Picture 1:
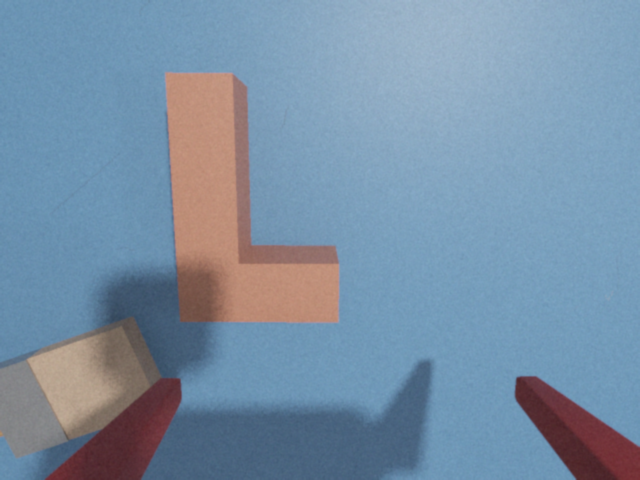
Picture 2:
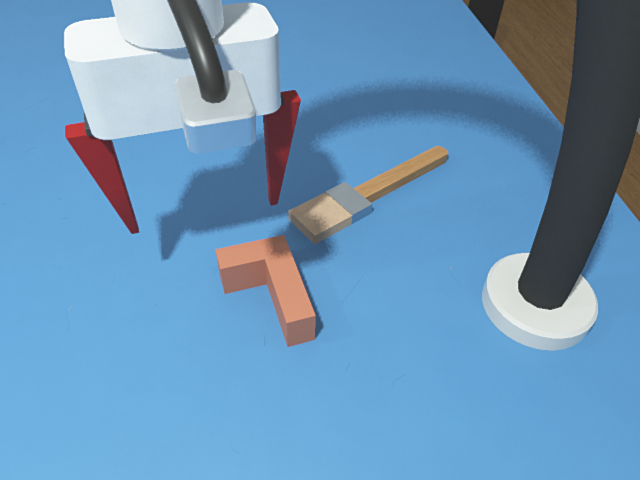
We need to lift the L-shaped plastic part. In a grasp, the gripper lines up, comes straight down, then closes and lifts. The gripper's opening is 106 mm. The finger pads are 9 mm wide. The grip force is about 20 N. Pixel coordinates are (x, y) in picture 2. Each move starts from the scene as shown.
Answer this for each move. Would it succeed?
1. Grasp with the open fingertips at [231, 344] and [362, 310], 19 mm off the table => Yes
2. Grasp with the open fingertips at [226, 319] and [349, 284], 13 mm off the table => Yes
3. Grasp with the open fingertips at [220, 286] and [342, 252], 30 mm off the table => Yes
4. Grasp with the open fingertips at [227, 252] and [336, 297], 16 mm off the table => No
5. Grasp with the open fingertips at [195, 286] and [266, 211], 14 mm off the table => No
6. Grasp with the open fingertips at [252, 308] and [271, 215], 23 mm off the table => Yes
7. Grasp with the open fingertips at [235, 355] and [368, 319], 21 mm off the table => No
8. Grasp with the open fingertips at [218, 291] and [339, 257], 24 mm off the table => Yes
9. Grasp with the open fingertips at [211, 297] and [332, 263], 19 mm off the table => Yes
